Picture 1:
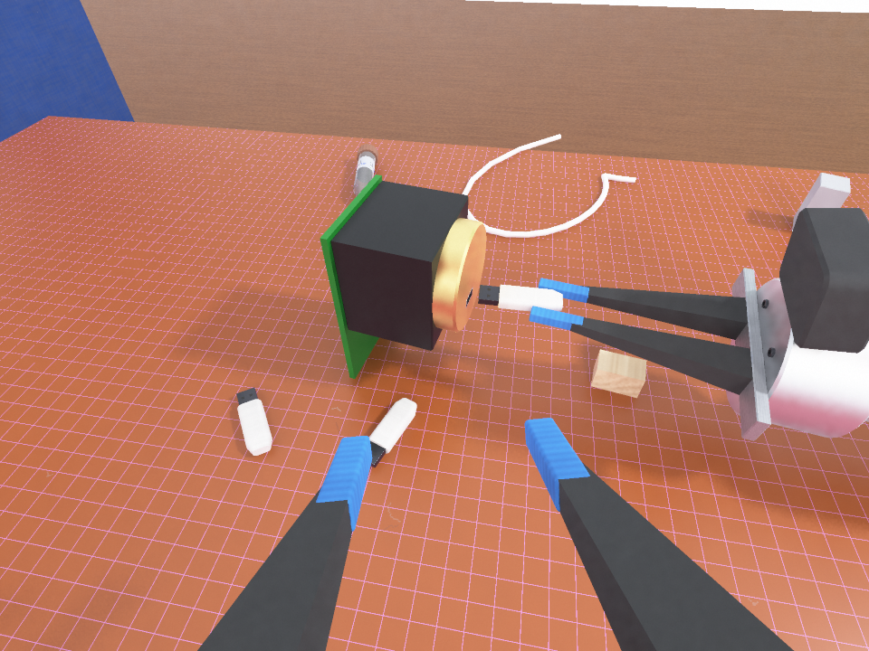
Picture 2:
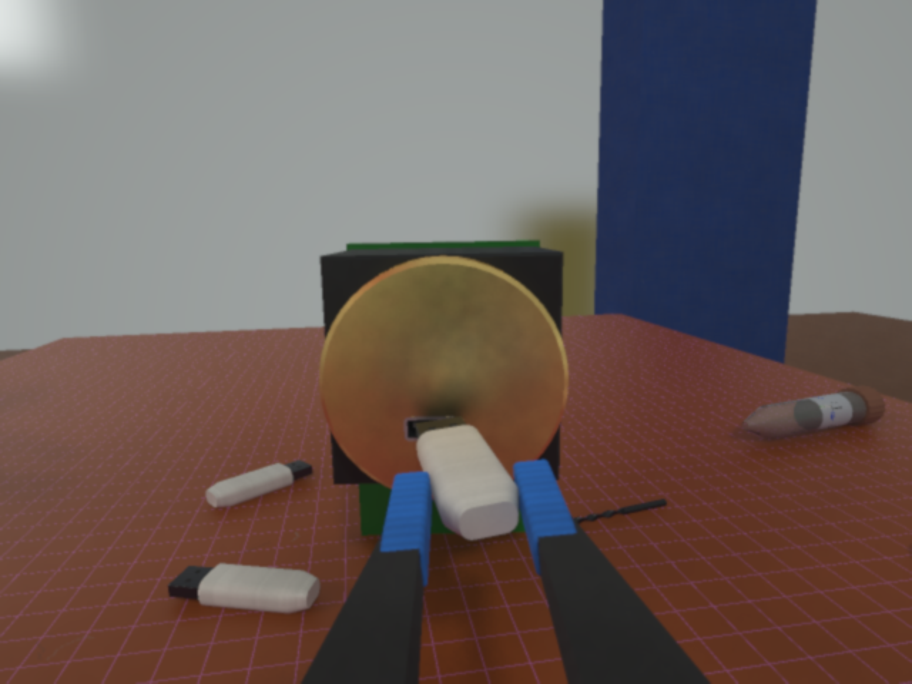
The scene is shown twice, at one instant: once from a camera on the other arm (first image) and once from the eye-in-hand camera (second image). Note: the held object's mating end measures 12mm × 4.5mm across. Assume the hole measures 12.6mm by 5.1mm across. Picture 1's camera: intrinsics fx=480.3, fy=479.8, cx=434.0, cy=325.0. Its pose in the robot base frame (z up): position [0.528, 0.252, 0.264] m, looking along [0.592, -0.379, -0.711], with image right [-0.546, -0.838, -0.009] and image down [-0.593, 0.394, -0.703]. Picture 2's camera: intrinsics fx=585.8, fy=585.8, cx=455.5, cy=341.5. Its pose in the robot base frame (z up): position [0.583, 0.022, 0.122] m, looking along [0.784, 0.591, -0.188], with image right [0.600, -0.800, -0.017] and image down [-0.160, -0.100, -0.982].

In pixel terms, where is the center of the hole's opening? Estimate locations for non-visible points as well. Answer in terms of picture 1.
(469, 297)

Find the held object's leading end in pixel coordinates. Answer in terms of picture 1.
(478, 294)

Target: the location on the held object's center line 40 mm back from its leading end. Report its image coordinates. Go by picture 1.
(546, 300)

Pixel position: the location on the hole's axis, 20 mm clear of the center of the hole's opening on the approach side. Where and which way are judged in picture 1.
(501, 304)

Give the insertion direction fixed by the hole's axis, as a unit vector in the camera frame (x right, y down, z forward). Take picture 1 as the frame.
[-0.94, -0.23, 0.24]

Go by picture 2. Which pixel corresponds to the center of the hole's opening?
(430, 428)

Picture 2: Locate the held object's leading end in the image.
(439, 427)

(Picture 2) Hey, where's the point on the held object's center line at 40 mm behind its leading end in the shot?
(476, 497)

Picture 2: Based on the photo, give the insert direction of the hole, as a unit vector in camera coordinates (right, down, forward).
[-0.01, -0.19, 0.98]

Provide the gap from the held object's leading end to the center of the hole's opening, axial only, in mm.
5.2 mm

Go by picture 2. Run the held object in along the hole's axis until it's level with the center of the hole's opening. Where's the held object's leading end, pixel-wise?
(439, 421)

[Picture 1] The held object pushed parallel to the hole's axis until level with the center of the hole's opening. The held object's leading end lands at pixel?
(470, 292)

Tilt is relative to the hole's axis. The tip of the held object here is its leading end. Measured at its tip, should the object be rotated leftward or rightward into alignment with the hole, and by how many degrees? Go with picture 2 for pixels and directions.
Rightward, 11°

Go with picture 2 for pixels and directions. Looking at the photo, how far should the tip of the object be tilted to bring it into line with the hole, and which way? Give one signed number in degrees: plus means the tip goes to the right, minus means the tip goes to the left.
11°

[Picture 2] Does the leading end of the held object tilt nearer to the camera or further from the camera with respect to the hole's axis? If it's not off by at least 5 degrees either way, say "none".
none

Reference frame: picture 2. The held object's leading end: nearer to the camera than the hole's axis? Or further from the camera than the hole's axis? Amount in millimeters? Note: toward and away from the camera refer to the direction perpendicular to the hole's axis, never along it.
Nearer, 2.3 mm

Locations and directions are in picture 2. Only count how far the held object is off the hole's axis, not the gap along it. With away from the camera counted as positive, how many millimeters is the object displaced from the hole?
-2.3 mm

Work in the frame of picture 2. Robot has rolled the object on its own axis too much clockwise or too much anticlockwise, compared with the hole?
anticlockwise

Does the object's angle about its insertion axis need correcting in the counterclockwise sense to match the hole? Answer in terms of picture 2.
No.
